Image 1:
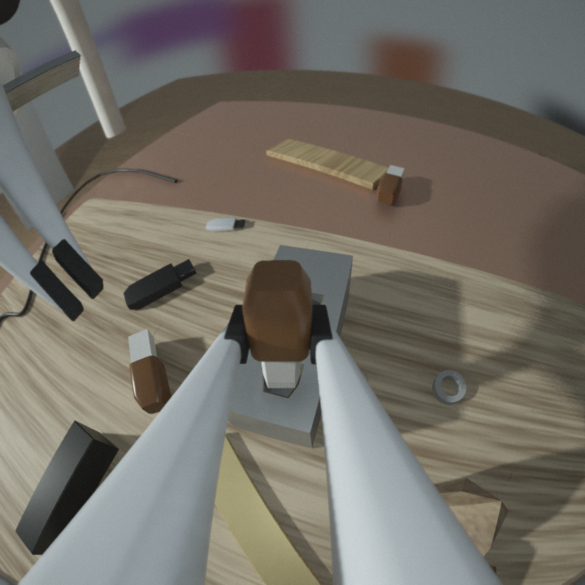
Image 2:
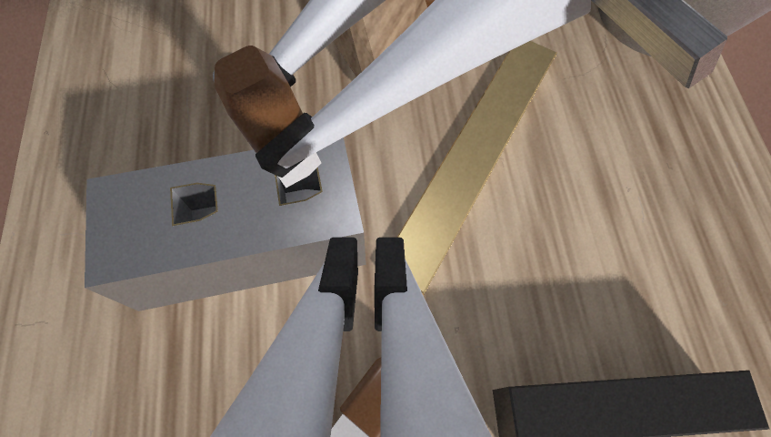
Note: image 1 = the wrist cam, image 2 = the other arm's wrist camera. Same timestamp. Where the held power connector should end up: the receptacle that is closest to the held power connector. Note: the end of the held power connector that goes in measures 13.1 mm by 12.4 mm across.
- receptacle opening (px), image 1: (281, 377)
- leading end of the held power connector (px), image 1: (281, 371)
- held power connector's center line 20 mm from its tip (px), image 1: (279, 335)
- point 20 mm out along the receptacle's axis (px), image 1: (274, 353)
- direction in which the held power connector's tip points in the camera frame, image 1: [0.00, 0.71, 0.71]
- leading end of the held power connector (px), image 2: (297, 163)
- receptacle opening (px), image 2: (298, 183)
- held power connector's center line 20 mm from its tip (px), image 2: (275, 126)
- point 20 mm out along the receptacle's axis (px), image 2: (288, 151)
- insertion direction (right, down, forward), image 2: [-0.02, 0.38, 0.92]
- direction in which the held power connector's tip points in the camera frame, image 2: [0.12, 0.39, 0.91]
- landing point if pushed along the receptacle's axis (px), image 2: (301, 177)
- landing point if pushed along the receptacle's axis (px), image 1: (284, 381)
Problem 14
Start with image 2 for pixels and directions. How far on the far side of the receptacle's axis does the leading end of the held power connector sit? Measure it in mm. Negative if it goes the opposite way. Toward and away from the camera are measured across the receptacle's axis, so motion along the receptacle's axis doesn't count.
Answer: 1.6
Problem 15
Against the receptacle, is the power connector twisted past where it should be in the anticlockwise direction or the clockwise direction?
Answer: anticlockwise
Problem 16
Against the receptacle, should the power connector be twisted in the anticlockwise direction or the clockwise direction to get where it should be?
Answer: clockwise
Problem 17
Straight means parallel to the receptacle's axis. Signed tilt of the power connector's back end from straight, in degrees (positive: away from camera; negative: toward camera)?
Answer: +3.4°
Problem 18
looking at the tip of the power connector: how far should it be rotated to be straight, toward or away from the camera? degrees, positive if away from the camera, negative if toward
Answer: +3.4°
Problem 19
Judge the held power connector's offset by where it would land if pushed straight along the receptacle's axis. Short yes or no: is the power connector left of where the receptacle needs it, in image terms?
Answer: No
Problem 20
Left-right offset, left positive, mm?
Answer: -1.6 mm
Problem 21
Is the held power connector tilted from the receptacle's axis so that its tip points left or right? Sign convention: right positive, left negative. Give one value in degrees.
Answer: 7.5
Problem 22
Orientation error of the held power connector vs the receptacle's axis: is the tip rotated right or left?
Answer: right
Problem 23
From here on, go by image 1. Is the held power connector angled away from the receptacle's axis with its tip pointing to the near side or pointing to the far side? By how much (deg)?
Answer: 5.5 deg to the near side
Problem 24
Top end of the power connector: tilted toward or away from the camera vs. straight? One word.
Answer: away
